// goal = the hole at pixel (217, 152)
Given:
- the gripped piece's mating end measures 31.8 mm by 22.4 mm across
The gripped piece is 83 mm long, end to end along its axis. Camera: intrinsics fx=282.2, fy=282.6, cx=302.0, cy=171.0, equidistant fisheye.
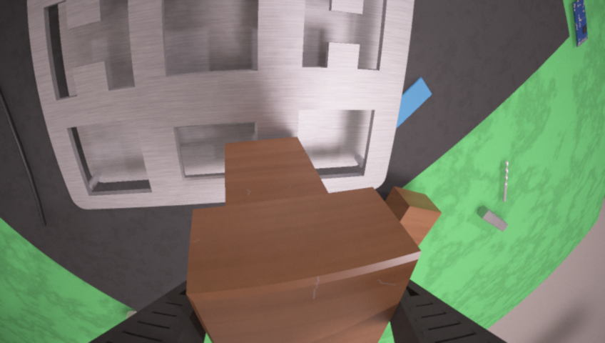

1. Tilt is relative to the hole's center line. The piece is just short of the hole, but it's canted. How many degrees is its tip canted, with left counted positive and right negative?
+2.1°

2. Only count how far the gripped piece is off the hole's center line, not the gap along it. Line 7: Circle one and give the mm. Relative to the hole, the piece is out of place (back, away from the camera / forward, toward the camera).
Back, away from the camera, 3.8 mm

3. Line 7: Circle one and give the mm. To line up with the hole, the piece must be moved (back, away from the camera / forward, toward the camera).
Forward, toward the camera, 3.8 mm

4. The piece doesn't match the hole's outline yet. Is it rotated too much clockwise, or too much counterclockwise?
It's rotated too much counterclockwise.

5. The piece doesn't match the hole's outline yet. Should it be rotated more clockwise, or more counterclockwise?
It should be rotated more clockwise.

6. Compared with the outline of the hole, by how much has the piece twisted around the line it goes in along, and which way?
Anticlockwise, 1.6°.

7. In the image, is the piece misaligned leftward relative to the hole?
No

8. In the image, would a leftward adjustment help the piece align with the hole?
Yes

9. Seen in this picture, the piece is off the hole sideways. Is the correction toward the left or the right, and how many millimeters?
Toward the left, 20.5 mm
